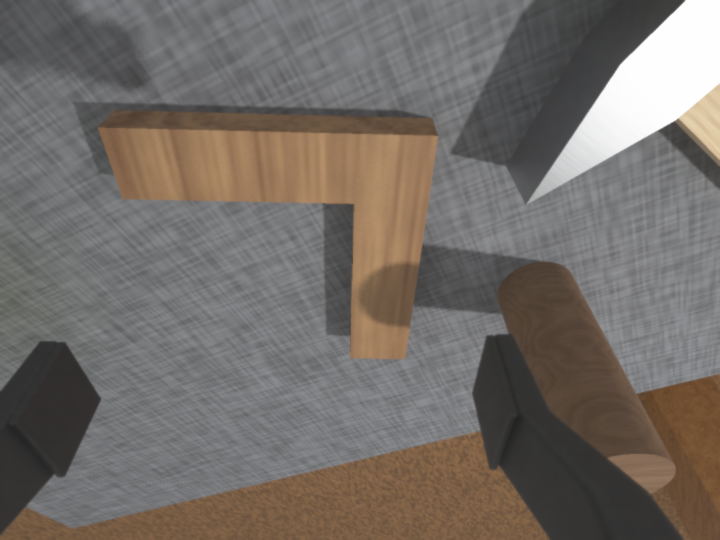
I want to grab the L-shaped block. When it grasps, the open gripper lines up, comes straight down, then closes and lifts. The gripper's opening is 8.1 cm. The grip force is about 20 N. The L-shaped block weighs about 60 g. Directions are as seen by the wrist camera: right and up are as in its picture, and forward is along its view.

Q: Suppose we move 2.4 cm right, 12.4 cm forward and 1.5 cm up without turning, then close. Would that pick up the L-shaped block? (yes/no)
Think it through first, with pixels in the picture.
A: Open fingertips: [290, 281] and [462, 278]
Their height above the table: 1.0 cm
Way in: clear.
The fingers overlap it by 0.5 cm from their tips.
Width at the pads: 2.9 cm
Once gripped, the pads press on it head-on.
Weight: about 60 g
Center of mass: [329, 220], 4.1 cm horizontally from the middle of where it's gripped
The pads can hold that.
Answer: yes

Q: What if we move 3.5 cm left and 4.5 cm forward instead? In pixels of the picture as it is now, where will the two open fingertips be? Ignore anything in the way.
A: [57, 338] and [324, 334]

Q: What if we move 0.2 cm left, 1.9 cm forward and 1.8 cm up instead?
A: [123, 279] and [452, 274]

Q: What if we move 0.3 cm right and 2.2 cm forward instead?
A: [147, 352] and [466, 347]
